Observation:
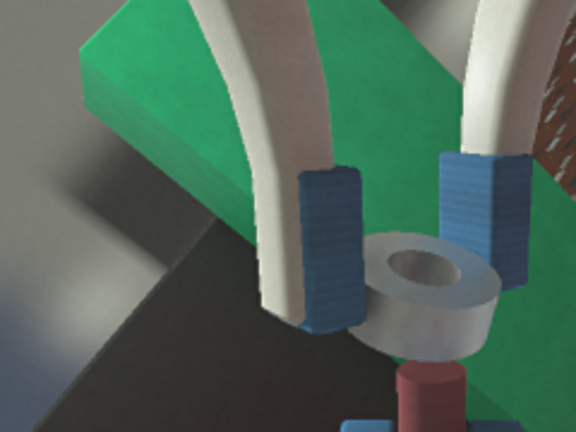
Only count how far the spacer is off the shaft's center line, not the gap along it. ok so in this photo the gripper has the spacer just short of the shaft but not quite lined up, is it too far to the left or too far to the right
too far to the left
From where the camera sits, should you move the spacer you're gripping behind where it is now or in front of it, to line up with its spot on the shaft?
In front
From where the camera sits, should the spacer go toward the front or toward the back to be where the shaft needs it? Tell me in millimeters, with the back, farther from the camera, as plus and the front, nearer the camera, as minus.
-3.5 mm
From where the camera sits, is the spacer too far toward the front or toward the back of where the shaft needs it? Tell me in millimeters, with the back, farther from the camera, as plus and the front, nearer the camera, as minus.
+3.5 mm
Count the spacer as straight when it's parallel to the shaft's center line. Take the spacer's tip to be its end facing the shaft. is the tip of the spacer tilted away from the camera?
yes
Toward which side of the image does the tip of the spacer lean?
Left
